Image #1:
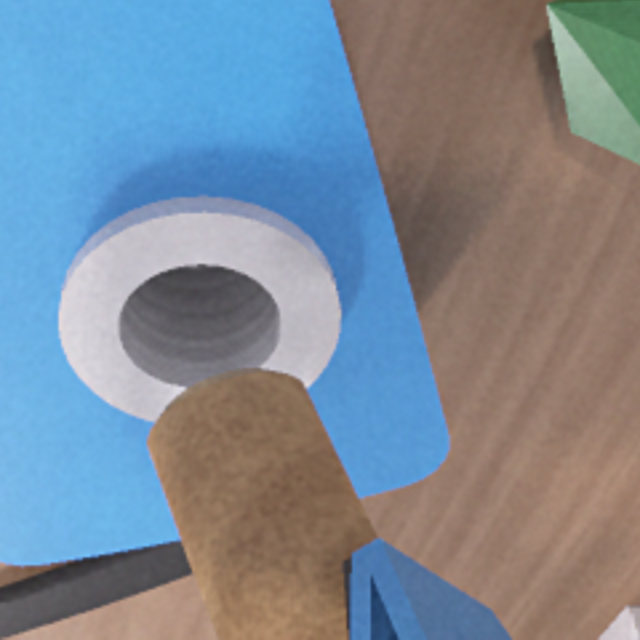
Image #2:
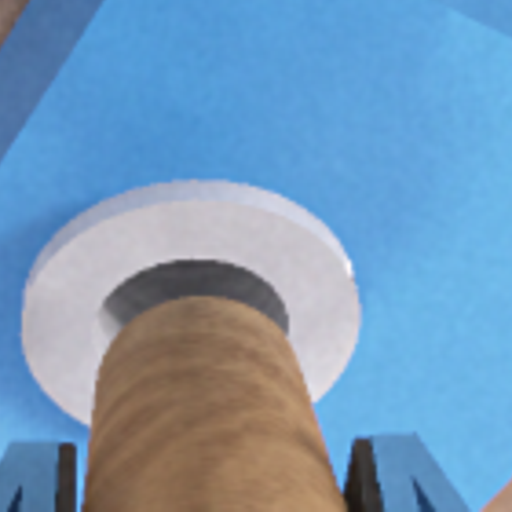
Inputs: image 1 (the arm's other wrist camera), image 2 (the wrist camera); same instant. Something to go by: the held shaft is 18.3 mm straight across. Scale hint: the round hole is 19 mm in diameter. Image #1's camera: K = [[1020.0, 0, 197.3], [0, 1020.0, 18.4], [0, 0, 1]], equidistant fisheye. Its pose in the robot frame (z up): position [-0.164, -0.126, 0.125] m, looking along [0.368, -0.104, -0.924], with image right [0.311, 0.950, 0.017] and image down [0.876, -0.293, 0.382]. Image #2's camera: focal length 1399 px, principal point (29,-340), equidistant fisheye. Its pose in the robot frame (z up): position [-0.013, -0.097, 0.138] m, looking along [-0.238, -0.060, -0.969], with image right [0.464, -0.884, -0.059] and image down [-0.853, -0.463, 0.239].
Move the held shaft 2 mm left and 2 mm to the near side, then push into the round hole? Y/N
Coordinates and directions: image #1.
No. Tilt the held shaft's back end 17° left and 16° to the near side, pivoting on its tip. Then make that move, and push it straight in.
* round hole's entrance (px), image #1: (200,329)
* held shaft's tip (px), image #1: (222,406)
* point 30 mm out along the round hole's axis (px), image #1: (206,529)
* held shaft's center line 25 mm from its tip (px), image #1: (307,607)
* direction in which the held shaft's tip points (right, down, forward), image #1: [-0.32, -0.58, 0.75]
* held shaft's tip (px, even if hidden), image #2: (198,384)
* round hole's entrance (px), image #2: (191,333)
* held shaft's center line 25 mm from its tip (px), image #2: (209,497)
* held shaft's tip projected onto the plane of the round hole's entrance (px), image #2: (193,309)
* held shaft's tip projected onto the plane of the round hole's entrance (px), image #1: (218,343)
